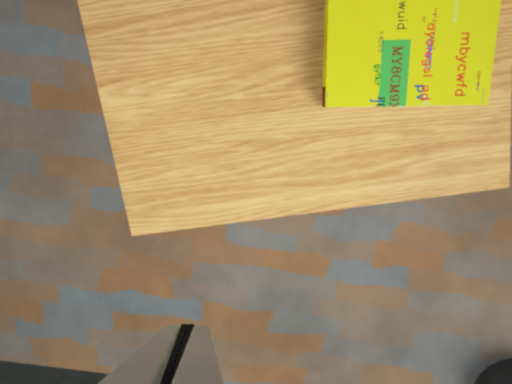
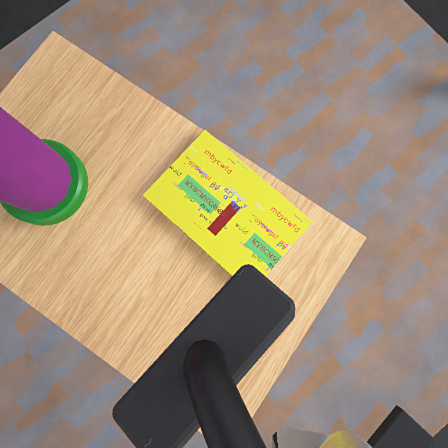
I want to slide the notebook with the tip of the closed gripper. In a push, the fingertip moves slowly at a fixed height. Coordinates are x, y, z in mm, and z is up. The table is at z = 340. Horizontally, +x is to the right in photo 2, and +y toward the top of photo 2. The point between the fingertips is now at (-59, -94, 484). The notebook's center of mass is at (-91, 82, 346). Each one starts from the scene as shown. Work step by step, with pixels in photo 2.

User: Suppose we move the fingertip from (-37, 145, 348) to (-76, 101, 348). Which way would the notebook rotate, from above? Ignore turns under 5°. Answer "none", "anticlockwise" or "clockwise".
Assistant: Center of mass: (227, 209)
Path: (278, 151) to (242, 191)
Looking along the push, its line passes 1 mm right of the center of mass.
That leaves almost no lever to turn it.
Answer: none

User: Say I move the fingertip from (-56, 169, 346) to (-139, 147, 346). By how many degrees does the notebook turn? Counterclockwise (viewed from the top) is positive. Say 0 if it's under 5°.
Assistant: Center of mass: (227, 209)
Path: (259, 130) to (183, 150)
Looking along the push, its line passes 75 mm right of the center of mass.
Pushing on the right turns it counterclockwise.
Answer: 22

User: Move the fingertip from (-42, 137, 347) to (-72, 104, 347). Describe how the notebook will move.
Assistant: Center of mass: (227, 209)
Path: (273, 158) to (245, 189)
The line of the push goes through the center of mass.
That leaves almost no lever to turn it.
Answer: It slides along with almost no turn.

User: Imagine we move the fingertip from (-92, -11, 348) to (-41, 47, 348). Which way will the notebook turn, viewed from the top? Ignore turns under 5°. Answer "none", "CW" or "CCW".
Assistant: Center of mass: (227, 209)
Path: (226, 299) to (276, 242)
Looking along the push, its line passes 61 mm right of the center of mass.
Pushing on the right turns it counterclockwise.
Answer: CCW

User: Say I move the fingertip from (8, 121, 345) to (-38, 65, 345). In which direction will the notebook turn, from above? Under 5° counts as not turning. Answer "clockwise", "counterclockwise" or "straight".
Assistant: Center of mass: (227, 209)
Path: (320, 173) to (278, 225)
Looking along the push, its line passes 52 mm left of the center of mass.
Pushing on the left turns it clockwise.
Answer: clockwise

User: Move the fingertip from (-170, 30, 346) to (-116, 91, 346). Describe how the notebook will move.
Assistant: Center of mass: (227, 209)
Path: (151, 259) to (204, 201)
Looking along the push, its line passes 24 mm left of the center of mass.
Pushing on the left turns it clockwise.
Answer: It slides, and turns clockwise by about 20° (seen from above).
